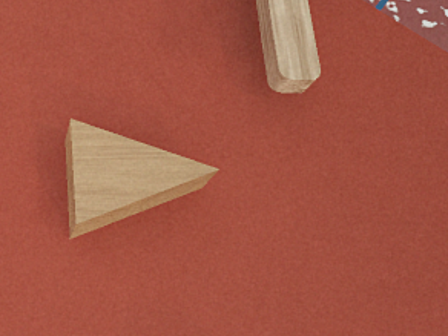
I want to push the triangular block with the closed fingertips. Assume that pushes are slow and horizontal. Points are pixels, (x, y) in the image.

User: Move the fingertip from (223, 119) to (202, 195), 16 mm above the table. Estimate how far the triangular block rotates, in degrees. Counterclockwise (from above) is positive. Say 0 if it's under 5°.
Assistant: -20

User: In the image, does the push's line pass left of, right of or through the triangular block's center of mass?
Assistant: Right of it

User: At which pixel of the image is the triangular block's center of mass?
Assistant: (116, 179)

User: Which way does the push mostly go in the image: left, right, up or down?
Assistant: down
